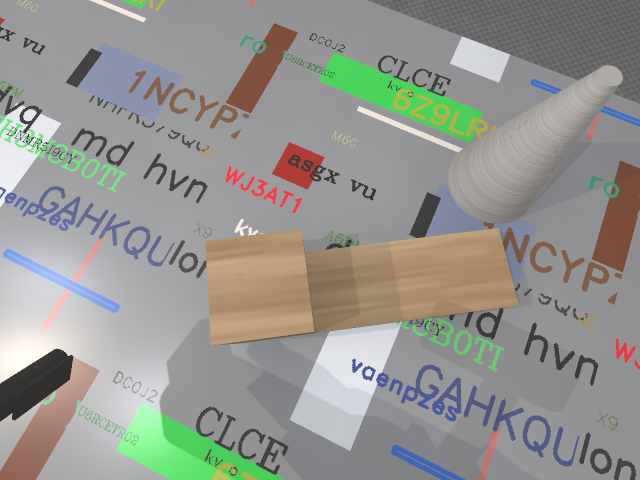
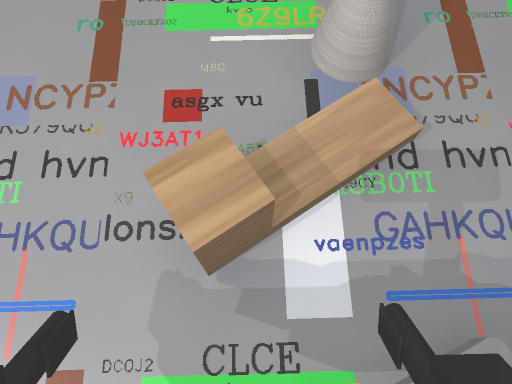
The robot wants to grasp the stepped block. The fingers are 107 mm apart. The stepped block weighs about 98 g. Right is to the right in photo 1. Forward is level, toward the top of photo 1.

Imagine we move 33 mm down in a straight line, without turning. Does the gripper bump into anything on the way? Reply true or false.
false
